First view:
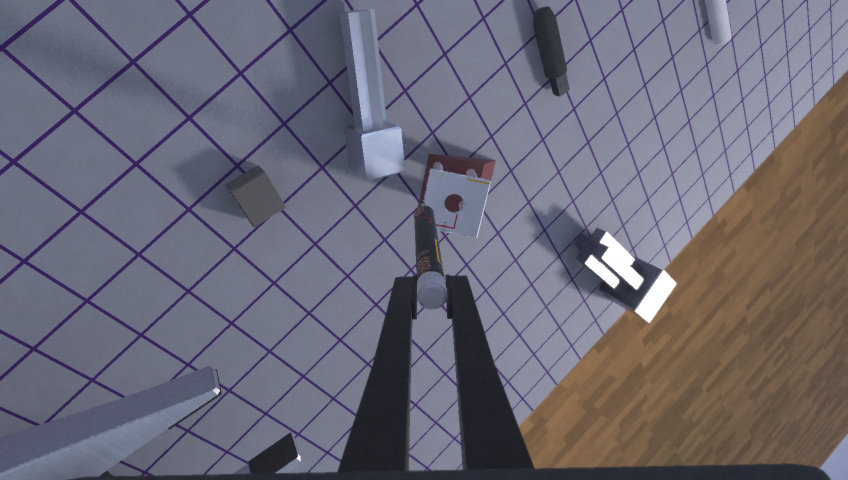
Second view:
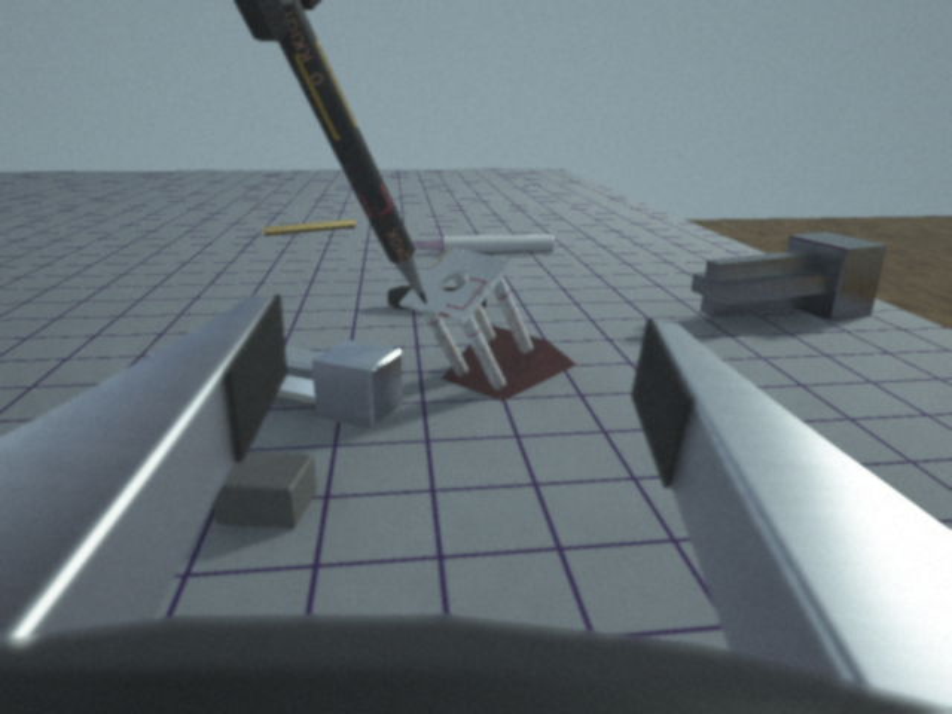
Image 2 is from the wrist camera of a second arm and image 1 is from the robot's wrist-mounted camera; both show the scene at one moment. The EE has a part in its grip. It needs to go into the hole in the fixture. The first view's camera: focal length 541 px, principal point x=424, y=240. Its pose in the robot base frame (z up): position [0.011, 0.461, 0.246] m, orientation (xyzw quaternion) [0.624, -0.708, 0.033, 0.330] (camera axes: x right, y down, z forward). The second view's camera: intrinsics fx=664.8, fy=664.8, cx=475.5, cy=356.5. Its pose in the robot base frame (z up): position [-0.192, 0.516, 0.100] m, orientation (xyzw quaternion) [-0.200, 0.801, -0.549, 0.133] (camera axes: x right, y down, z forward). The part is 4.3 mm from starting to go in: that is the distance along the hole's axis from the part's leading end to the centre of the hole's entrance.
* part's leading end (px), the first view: x=422, y=202
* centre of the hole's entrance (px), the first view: x=454, y=203
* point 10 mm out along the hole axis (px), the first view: x=455, y=209
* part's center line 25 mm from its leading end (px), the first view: x=424, y=218
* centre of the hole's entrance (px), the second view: x=454, y=281
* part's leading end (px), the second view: x=425, y=303
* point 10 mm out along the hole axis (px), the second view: x=443, y=258
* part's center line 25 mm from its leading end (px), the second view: x=395, y=241
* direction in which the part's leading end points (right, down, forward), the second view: [0.31, 0.68, 0.67]
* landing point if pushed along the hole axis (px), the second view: x=430, y=312
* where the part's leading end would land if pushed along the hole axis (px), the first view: x=423, y=200
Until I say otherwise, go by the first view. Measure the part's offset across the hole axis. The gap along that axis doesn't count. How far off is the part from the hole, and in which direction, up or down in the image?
2 mm up
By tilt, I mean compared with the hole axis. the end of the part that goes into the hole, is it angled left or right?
left
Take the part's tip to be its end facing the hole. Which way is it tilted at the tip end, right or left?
left
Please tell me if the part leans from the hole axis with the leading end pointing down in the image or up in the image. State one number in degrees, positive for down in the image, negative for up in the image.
-1
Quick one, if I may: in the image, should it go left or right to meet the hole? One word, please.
right
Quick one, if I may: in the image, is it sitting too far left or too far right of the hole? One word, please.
left
